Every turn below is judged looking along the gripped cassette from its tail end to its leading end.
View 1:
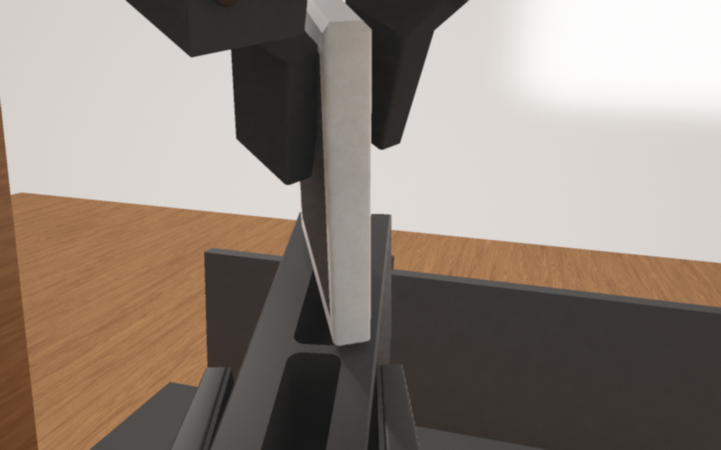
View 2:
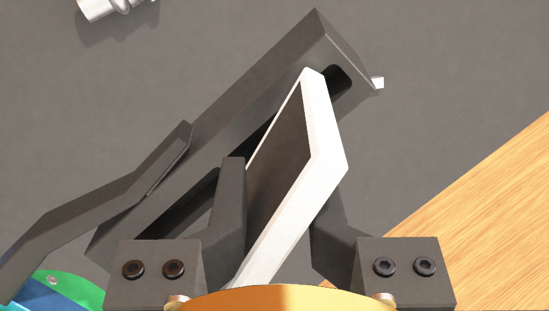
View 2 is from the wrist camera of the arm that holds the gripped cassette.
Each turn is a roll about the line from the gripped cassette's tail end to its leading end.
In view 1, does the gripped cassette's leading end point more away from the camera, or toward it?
Away
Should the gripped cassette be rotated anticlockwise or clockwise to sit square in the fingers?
Anticlockwise
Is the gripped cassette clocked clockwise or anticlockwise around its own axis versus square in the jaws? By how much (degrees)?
29 degrees clockwise
